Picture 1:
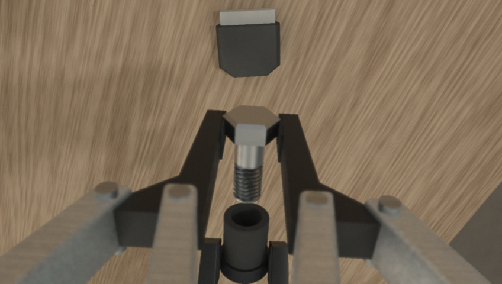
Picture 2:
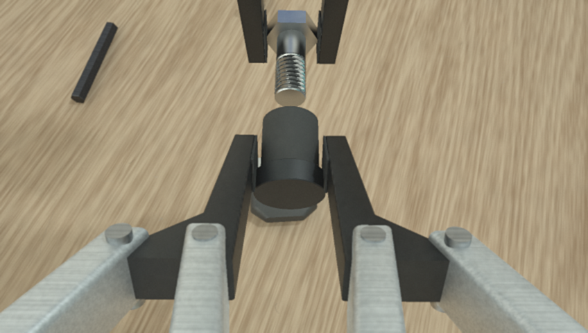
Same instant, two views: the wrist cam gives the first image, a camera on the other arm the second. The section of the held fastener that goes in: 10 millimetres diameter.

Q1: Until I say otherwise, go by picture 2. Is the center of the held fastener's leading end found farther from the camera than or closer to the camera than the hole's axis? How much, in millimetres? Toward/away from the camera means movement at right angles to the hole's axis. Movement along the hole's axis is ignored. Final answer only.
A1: Farther, 0.5 mm
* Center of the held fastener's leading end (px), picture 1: (247, 195)
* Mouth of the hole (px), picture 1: (246, 216)
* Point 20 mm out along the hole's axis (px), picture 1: (248, 169)
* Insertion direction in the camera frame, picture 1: [-0.04, 0.87, 0.49]
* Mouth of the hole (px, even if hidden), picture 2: (290, 121)
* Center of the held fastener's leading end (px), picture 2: (290, 98)
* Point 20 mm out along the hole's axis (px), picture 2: (291, 69)
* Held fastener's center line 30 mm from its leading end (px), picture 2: (291, 27)
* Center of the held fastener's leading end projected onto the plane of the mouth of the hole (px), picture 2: (289, 122)
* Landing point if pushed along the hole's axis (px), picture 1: (246, 215)

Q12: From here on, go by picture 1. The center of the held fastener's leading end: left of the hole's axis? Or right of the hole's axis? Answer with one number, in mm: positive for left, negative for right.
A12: 0.2

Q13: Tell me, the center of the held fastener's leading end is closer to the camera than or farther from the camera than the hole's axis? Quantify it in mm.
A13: Farther, 0.5 mm
